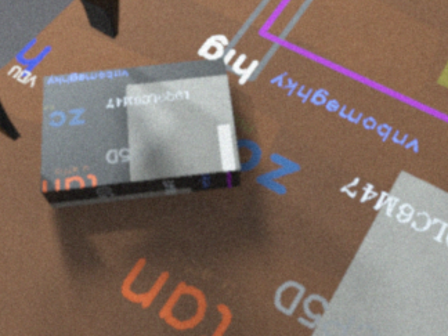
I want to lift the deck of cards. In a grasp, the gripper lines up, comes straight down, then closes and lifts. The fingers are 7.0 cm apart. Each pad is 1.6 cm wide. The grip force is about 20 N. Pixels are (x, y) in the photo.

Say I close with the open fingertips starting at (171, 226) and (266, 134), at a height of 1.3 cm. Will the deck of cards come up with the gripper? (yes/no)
no
